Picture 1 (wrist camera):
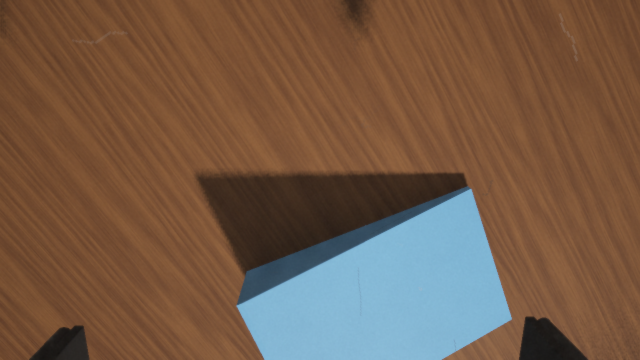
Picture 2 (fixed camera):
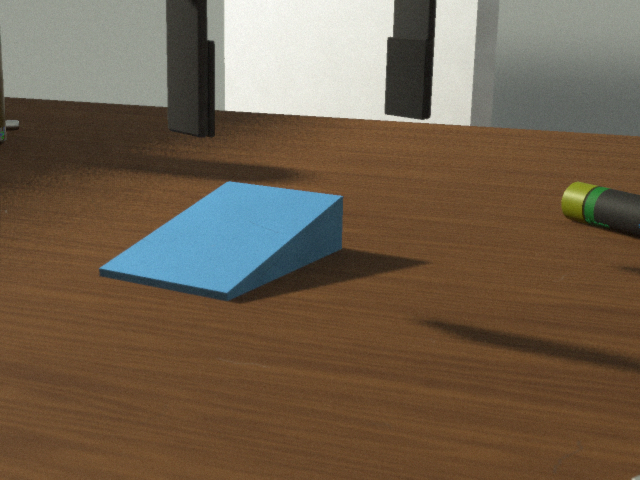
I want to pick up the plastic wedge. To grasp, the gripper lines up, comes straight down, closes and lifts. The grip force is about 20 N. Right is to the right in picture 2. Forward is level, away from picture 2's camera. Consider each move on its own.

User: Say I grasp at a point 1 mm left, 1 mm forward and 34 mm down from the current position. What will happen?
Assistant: It slips out of the fingers as they lift.

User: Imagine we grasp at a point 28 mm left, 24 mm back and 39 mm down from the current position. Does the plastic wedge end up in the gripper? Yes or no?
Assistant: No
